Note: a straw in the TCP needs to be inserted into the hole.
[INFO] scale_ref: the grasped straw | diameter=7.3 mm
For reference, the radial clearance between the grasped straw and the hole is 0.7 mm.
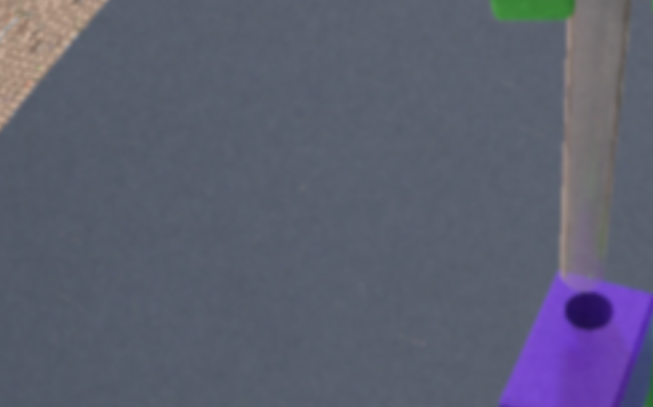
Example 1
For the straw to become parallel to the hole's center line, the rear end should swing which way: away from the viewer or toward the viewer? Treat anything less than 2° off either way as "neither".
Away
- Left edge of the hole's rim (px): (564, 309)
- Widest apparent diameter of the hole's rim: 50 px
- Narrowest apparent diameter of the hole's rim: 39 px
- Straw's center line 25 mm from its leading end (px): (586, 198)
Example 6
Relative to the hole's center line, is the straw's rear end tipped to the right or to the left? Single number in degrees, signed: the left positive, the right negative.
-1.2
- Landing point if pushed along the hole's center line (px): (581, 310)
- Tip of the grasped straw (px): (582, 271)
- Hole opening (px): (588, 310)
